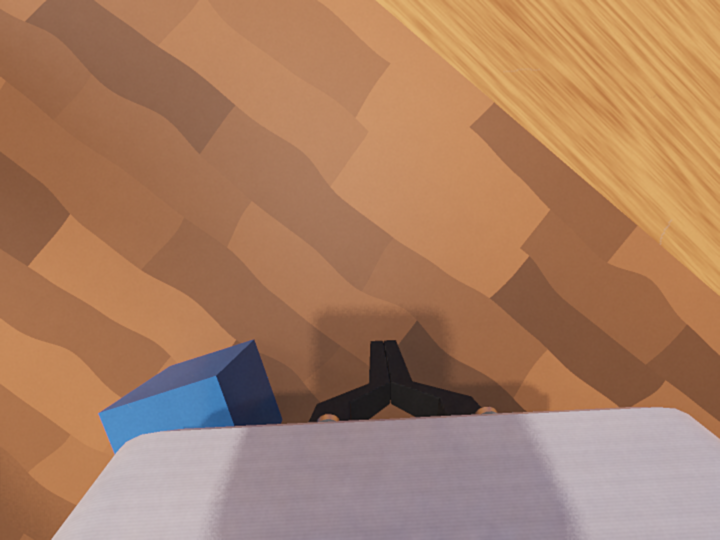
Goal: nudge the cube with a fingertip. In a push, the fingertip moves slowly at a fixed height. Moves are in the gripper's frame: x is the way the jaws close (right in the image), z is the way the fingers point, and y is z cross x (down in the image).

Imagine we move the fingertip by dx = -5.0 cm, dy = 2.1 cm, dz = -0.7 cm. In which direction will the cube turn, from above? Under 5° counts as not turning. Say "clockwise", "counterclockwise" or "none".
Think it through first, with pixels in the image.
The push goes from (383, 350) to (256, 412).
In the image, it goes mostly left.
The center of mass is at (206, 416). Projected to the push's height, it's at (218, 403).
The push's line passes below the center of mass.
Pushing left, below the center of mass, turns it clockwise.
Answer: clockwise

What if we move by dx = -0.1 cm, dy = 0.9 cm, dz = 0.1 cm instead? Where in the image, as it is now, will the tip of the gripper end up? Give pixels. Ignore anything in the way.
(379, 367)

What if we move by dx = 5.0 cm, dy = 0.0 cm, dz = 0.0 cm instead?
(511, 345)
